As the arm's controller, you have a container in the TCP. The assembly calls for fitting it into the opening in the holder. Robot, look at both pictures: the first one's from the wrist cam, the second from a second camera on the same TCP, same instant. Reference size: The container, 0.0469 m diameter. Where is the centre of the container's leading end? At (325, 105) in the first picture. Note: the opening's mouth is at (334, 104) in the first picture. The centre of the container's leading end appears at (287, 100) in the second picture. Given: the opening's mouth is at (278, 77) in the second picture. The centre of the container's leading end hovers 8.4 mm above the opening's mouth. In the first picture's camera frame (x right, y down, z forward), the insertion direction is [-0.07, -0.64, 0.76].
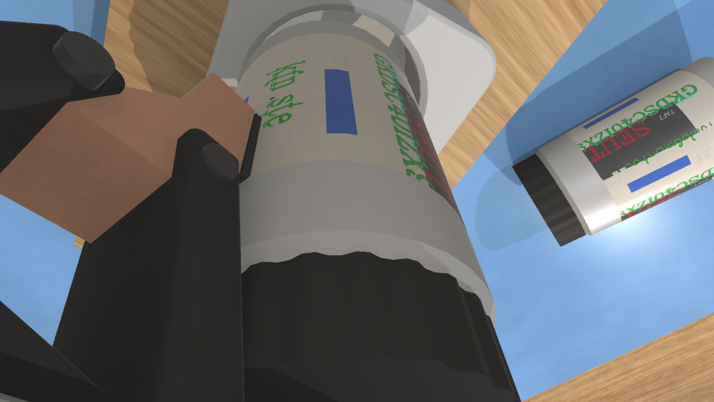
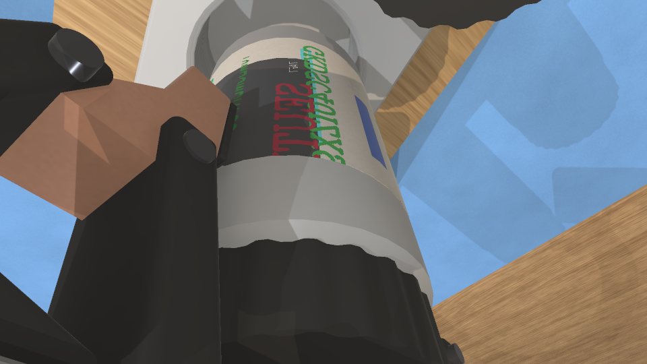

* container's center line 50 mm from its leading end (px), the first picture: (329, 230)
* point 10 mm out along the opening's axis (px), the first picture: (335, 120)
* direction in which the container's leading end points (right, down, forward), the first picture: [-0.07, -0.64, 0.76]
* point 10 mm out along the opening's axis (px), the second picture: (278, 91)
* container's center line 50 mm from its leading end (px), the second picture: (288, 215)
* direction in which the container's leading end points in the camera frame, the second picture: [-0.07, -0.64, 0.76]
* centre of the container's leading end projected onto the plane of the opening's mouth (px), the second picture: (287, 88)
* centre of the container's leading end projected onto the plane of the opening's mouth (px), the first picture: (324, 92)
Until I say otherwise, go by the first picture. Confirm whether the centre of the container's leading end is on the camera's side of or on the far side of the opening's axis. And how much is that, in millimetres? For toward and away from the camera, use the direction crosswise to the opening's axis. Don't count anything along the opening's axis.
camera's side, 4 mm
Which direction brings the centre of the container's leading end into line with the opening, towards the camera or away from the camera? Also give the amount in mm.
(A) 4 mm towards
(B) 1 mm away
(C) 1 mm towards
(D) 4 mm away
D
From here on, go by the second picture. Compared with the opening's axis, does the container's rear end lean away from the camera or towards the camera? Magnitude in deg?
0°
